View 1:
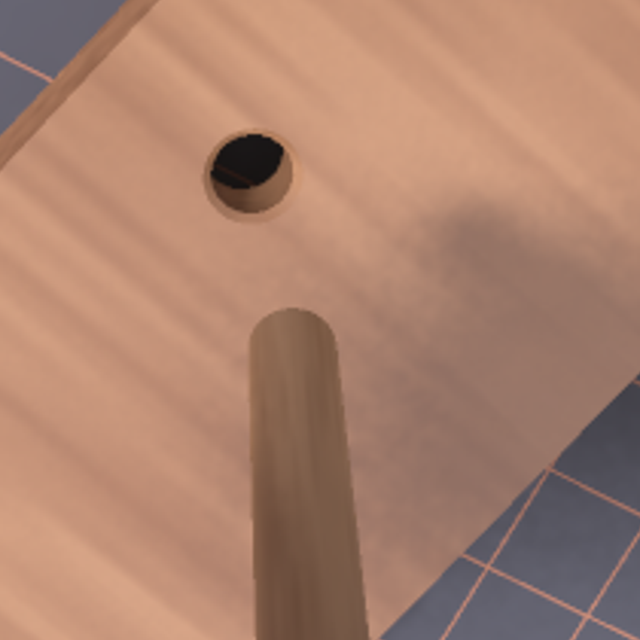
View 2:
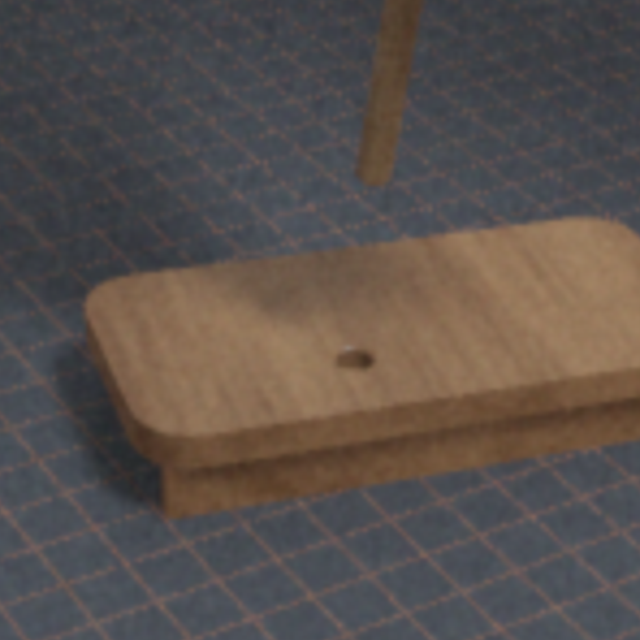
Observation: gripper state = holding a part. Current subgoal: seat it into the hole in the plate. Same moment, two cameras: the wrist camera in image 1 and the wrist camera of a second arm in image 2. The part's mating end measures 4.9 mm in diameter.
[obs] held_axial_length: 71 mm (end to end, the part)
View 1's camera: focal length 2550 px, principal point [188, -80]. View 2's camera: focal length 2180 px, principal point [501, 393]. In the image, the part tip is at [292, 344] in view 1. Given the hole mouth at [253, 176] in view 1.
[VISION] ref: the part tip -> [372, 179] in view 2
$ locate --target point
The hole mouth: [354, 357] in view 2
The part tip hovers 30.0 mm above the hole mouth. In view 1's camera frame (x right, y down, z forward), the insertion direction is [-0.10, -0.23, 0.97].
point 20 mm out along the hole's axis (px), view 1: [294, 286]
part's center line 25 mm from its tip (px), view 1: [306, 559]
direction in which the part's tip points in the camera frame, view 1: [0.01, -0.23, 0.97]
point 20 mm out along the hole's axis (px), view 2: [360, 237]
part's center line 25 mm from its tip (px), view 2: [400, 16]
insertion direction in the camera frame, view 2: [-0.08, 0.83, 0.56]
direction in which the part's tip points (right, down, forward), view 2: [-0.18, 0.79, 0.58]
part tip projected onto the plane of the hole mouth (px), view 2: [362, 362]
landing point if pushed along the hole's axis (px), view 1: [229, 170]
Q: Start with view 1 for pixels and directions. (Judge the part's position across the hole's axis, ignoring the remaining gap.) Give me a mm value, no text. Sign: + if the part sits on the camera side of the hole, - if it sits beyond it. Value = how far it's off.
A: 1.0
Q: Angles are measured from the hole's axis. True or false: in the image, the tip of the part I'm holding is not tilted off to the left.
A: True
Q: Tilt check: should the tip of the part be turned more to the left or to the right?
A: left
